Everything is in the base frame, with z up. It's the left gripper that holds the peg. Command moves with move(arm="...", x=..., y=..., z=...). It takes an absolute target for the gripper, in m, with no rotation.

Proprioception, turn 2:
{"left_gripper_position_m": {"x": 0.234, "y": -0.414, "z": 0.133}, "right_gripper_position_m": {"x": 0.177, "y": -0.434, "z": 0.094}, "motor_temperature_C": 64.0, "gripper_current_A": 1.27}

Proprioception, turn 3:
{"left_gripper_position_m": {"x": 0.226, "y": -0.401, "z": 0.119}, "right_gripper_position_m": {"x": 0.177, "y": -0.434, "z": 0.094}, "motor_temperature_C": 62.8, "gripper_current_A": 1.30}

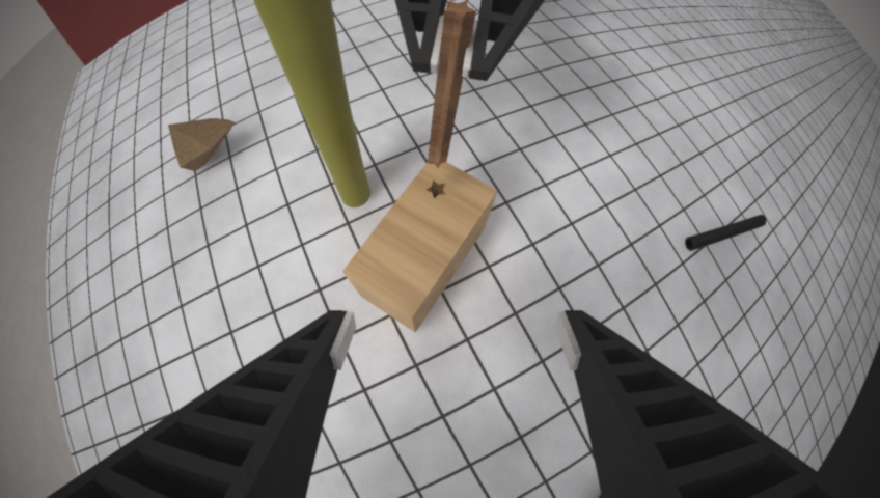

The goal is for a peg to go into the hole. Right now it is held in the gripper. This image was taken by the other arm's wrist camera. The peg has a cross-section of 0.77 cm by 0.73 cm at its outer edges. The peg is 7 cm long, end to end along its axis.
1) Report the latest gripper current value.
1.30 A

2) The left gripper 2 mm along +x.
move(arm="left", x=0.228, y=-0.401, z=0.119)

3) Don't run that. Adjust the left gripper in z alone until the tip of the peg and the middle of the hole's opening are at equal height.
move(arm="left", x=0.226, y=-0.401, z=0.096)
